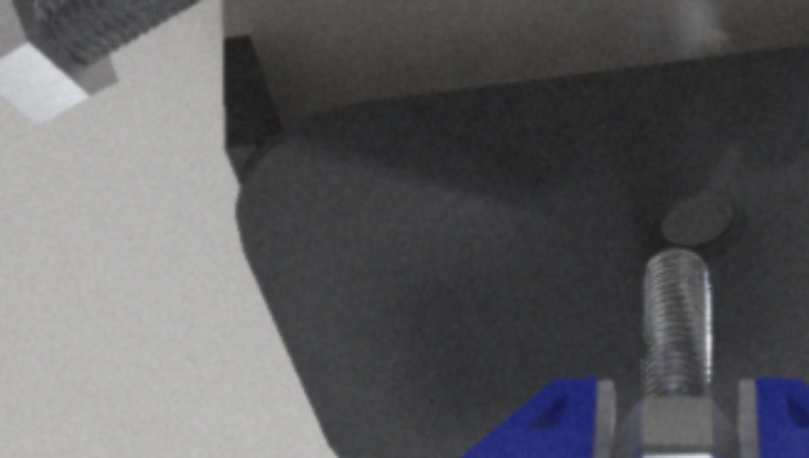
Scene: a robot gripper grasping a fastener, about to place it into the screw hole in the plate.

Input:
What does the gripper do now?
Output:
Tilt the fastener's back end 10 degrees right and 12 degrees away from the camera, pivoting on its tip. Shift the fastener 4 mm right and 5 mm toward the camera. Then push it straight in.

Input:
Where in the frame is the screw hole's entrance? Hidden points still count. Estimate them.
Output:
[699, 228]

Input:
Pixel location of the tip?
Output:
[676, 272]

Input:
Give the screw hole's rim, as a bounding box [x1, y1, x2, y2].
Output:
[663, 200, 736, 255]

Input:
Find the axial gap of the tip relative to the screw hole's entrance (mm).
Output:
1 mm
